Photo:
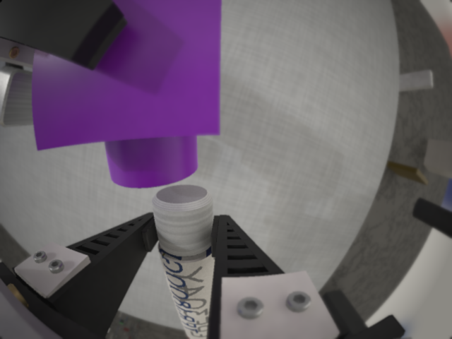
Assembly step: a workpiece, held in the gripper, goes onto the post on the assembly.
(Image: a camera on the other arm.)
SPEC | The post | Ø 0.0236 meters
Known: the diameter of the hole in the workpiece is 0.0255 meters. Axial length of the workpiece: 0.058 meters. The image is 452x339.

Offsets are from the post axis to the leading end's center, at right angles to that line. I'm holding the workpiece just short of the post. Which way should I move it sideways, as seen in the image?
Right.

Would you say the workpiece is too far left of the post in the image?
Yes

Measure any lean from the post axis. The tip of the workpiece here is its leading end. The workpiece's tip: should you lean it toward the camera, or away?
toward

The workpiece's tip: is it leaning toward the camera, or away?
away

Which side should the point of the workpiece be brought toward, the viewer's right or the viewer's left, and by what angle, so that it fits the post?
The viewer's left, 2°

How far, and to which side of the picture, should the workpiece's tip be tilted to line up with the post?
2° to the left

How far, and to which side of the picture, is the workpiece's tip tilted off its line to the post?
2° to the right

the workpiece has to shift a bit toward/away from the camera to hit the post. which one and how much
away, 2 mm

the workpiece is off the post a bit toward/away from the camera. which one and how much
toward, 2 mm

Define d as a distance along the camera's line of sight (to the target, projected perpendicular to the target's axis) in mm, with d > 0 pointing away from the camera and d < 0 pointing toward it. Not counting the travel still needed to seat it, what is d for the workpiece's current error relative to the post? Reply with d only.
-2
